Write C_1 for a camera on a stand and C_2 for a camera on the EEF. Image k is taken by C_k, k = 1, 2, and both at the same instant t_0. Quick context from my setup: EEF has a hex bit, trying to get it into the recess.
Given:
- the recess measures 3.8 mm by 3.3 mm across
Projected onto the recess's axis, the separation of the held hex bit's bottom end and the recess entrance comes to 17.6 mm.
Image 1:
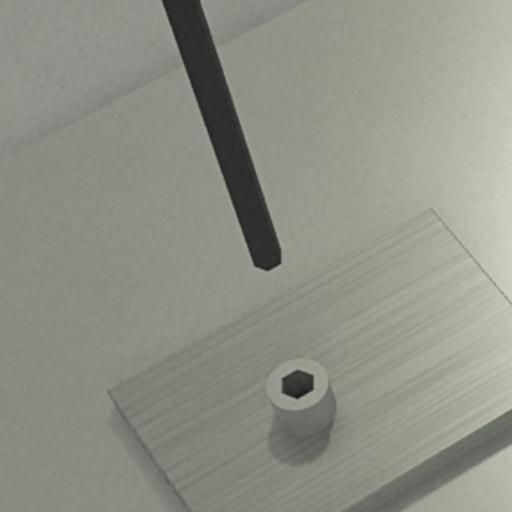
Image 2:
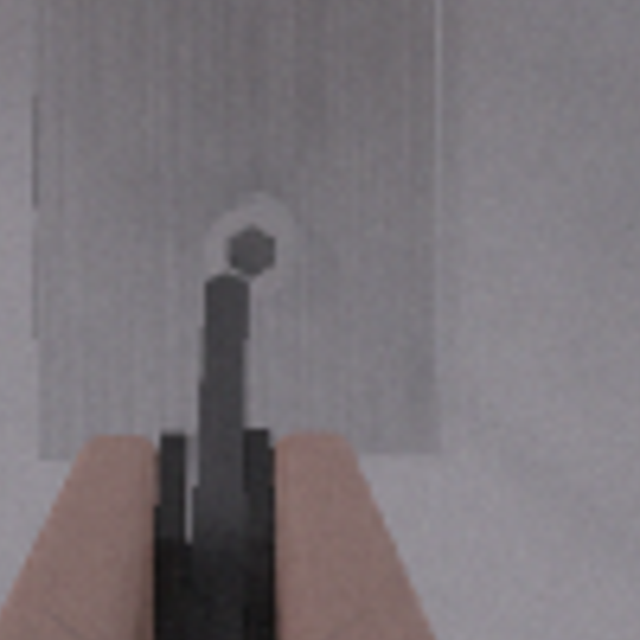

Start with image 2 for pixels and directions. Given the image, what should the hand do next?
Move the hex bit 1.6 mm to the right and 1.6 mm toward the bottom of the picture. Then push it straight in.
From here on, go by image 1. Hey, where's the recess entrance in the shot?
(297, 384)
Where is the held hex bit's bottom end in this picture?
(268, 260)
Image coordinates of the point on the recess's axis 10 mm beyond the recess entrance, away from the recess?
(277, 326)
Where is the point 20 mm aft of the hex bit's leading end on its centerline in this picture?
(220, 117)
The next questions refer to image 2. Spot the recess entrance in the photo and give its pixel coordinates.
(251, 252)
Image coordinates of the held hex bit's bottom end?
(227, 292)
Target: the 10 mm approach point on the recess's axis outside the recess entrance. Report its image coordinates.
(252, 288)
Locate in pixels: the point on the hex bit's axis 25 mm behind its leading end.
(223, 404)
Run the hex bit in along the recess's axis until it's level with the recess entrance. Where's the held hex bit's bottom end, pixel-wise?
(227, 228)
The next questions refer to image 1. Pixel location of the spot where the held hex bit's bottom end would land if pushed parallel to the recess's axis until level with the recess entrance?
(303, 365)
